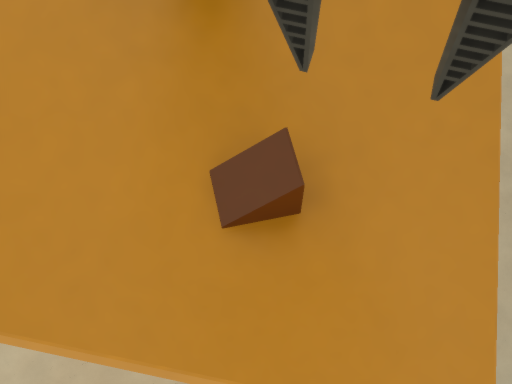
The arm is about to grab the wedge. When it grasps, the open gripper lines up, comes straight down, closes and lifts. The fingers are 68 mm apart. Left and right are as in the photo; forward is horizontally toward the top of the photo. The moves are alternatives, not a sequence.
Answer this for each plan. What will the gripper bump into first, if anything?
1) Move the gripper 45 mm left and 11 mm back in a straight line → Nothing
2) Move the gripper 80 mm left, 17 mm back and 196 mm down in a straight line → The table
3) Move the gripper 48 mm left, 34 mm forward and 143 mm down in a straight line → Nothing
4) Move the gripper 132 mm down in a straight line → Nothing
